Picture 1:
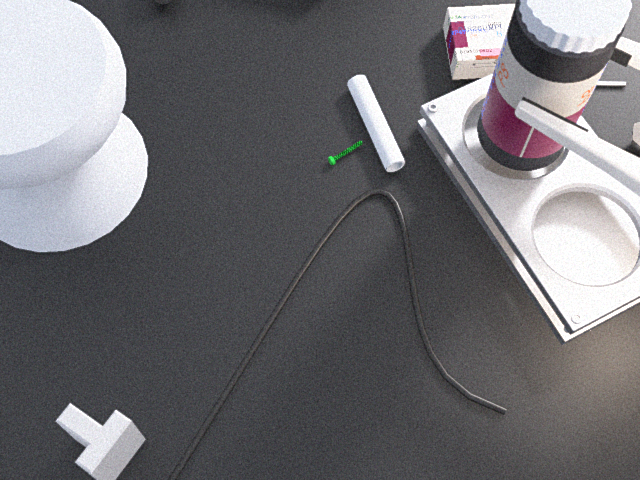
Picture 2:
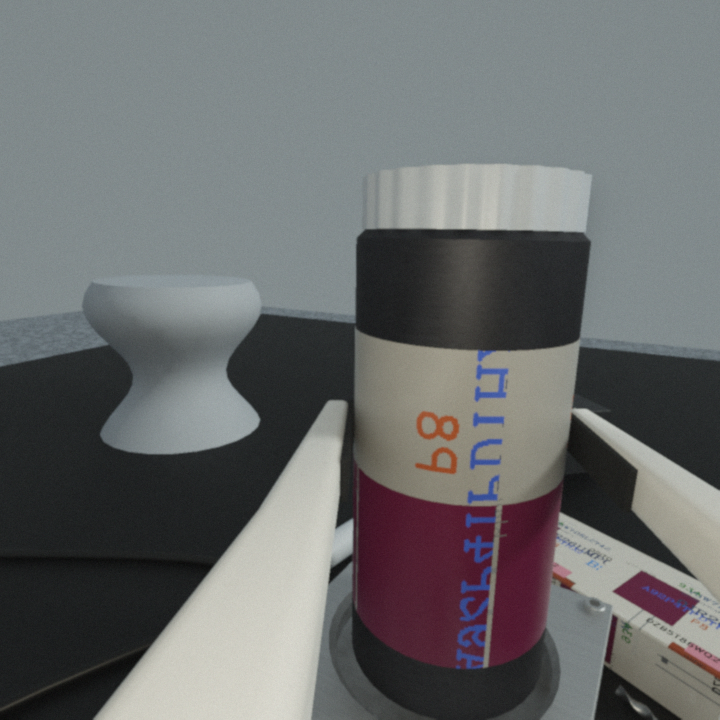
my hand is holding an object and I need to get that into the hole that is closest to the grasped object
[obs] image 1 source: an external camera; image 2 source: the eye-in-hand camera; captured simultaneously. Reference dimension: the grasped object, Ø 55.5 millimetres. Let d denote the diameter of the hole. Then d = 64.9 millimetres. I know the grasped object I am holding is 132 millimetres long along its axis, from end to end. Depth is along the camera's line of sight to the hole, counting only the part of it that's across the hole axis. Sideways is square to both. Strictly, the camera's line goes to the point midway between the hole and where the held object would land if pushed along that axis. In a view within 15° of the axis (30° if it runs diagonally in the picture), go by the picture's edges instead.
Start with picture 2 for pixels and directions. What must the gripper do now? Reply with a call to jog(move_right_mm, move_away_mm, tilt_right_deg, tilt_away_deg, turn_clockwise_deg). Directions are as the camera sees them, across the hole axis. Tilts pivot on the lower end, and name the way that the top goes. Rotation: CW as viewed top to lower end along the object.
jog(-0.9, 2.6, 1, 0, 0)
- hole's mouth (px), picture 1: (516, 132)
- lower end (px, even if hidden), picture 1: (520, 133)
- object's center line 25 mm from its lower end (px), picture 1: (529, 112)
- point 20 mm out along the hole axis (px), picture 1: (523, 115)
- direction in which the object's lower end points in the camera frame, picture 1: [-0.01, 0.41, 0.91]
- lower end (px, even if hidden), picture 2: (443, 642)
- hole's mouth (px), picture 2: (441, 636)
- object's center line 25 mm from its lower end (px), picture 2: (448, 569)
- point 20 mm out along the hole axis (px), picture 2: (445, 579)
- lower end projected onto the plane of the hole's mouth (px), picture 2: (443, 643)
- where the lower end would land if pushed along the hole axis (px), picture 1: (520, 134)
